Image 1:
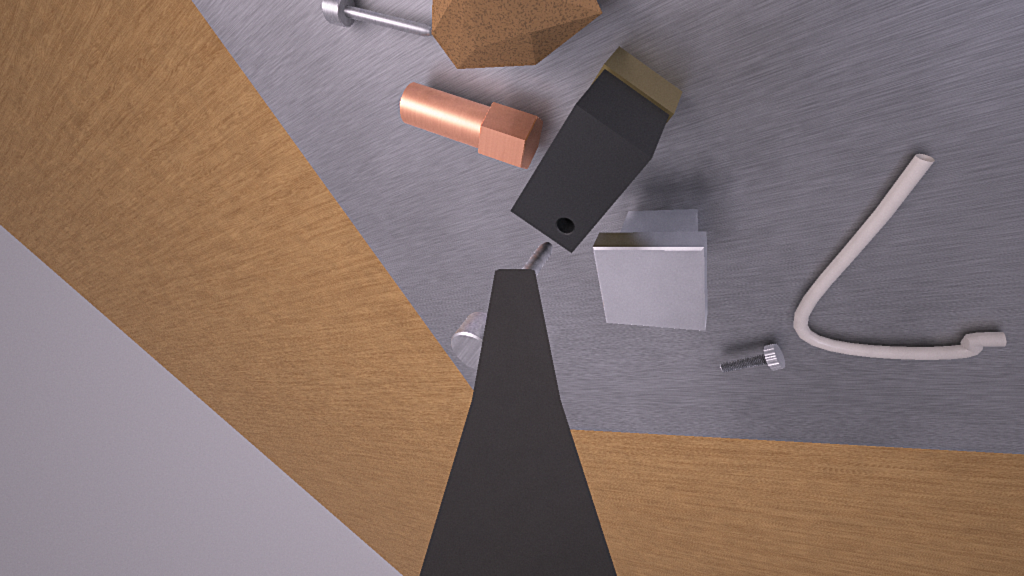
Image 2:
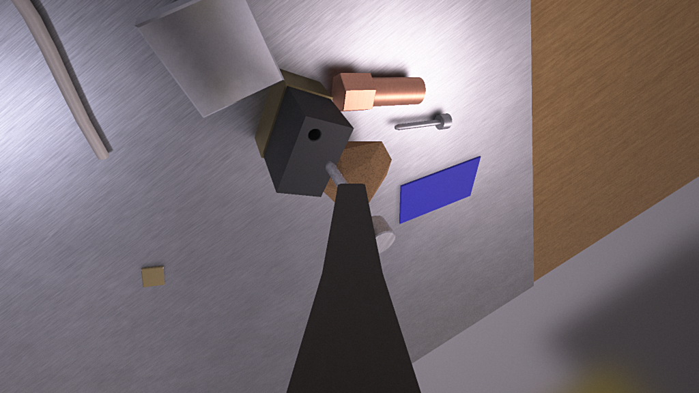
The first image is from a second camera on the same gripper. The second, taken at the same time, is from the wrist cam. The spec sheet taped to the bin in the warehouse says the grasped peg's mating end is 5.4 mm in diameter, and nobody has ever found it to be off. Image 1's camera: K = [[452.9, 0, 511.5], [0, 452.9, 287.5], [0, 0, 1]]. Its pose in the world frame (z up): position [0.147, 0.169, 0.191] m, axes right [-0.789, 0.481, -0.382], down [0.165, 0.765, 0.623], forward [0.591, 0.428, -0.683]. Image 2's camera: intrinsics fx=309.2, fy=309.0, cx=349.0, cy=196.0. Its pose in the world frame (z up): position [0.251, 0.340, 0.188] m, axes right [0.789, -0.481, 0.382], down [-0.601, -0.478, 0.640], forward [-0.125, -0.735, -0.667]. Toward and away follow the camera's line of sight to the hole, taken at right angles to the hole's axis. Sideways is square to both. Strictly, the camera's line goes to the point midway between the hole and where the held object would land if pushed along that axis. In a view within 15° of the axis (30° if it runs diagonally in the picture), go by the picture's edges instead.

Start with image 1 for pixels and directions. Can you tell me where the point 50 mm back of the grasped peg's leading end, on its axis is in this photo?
[483, 336]

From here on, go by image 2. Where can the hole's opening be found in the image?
[314, 135]

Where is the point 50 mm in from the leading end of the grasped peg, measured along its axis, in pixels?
[373, 231]

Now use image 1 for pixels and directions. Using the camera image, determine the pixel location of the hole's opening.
[565, 226]

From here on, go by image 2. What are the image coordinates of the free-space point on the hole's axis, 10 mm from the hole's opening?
[320, 144]

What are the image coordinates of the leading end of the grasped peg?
[328, 163]

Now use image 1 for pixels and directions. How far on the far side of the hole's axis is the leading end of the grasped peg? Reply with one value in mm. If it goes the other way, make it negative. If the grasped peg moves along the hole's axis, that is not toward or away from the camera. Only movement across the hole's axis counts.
-4.6

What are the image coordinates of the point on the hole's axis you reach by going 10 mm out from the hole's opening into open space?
[557, 239]

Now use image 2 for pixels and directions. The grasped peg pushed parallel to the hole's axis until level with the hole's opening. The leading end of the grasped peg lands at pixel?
[315, 142]

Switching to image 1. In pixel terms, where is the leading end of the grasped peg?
[548, 245]

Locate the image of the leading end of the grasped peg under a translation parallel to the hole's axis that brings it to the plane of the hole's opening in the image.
[565, 215]

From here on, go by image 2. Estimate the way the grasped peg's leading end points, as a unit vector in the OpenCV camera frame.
[-0.43, -0.65, 0.63]

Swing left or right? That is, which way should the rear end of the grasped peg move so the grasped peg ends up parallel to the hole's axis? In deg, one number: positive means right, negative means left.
-2
